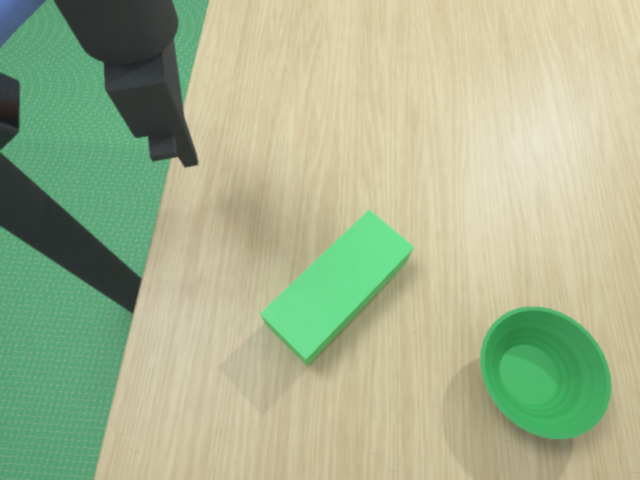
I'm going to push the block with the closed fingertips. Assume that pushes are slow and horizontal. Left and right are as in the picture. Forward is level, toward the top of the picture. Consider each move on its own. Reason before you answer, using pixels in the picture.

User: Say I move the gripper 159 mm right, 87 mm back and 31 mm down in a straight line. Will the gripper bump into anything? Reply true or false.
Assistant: Path of the gripper's tip: (191, 162) to (368, 265)
Height above the table: 50 mm to 19 mm
After 142 mm, a finger hits the block at (336, 241).
Answer: true

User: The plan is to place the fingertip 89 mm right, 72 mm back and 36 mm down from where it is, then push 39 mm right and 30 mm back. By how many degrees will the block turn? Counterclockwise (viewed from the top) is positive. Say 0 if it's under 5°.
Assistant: Center of mass: (338, 285)
Path: (290, 252) to (334, 284)
The line of the push goes through the center of mass.
That leaves almost no lever to turn it.
Answer: 0

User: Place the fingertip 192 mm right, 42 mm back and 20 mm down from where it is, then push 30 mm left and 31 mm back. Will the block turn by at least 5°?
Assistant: Center of mass: (338, 285)
Path: (404, 214) to (373, 245)
Looking along the push, its line passes 1 mm right of the center of mass.
That leaves almost no lever to turn it.
Answer: No.

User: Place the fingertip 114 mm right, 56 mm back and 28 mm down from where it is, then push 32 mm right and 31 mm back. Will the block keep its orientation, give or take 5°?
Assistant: Center of mass: (338, 285)
Path: (318, 232) to (354, 264)
Looking along the push, its line passes 24 mm left of the center of mass.
Pushing on the left turns it clockwise.
Answer: No.
